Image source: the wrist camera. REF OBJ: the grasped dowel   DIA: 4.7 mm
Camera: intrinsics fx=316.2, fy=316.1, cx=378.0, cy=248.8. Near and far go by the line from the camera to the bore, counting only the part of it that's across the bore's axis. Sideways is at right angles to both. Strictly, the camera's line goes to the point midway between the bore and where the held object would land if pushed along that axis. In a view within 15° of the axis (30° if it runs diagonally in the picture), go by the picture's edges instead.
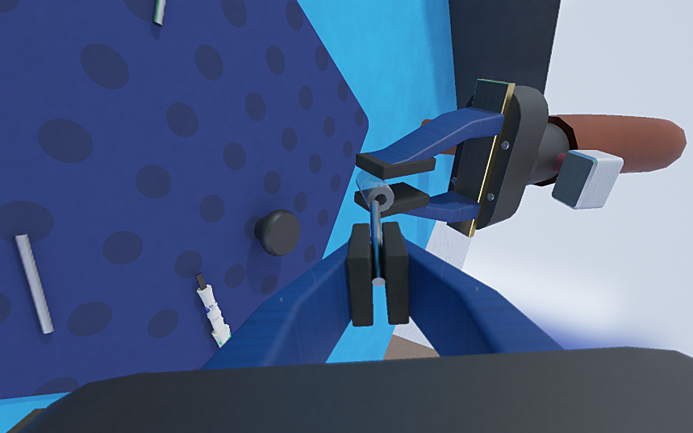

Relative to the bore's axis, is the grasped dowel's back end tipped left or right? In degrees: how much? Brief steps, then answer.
Tip at [374, 204]
50 mm back along its center line: [378, 282]
If it were straight, that would be at [411, 270]
The difference has a component of 34.8 px left
At about 2.77 px/mm, that's 34.8 / 2.77 = 12.6 mm
Its back end leans asin(12.6 / 50) = 15° that way, so its tip points right
So: 15 deg left

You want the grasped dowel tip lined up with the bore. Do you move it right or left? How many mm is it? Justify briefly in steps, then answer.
Tip at [374, 204], bore at [380, 199]
Gap along the axis ≈ 2.4 mm
Pushed straight in, it lands at [373, 202]
Its miss has a component of 7.7 px left
Scale that way ≈ 2.06 px/mm
Offset = 7.7 / 2.06 = 3.7 mm
So: 3.7 mm right
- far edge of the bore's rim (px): [383, 204]
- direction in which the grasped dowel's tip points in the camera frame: [-0.04, -0.67, 0.74]
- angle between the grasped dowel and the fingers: 21 deg
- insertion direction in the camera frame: [-0.28, -0.58, 0.77]
